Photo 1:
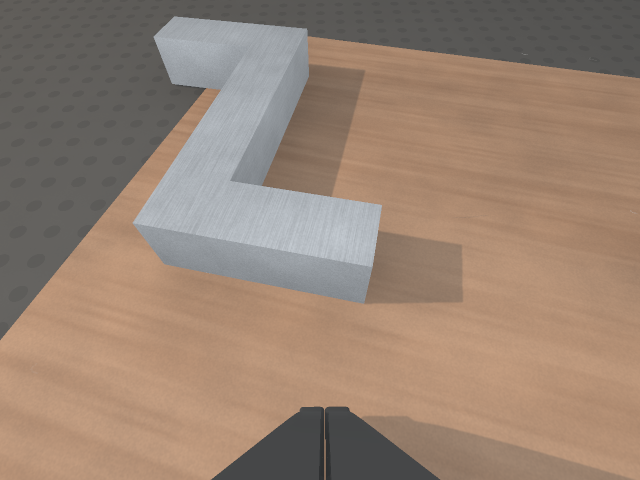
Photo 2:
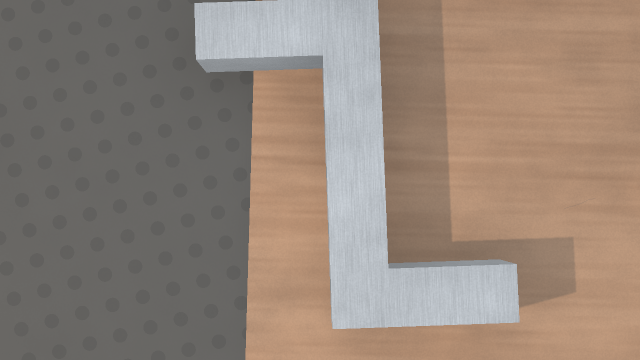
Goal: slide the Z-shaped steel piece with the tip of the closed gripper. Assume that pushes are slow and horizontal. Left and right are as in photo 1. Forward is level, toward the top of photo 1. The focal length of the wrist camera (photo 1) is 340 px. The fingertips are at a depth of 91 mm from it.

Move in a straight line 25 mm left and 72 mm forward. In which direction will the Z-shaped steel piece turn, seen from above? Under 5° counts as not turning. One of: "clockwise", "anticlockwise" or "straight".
straight

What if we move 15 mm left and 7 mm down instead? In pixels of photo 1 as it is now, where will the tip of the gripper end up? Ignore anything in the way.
(271, 426)

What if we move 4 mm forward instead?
(324, 404)

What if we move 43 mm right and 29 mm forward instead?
(462, 318)
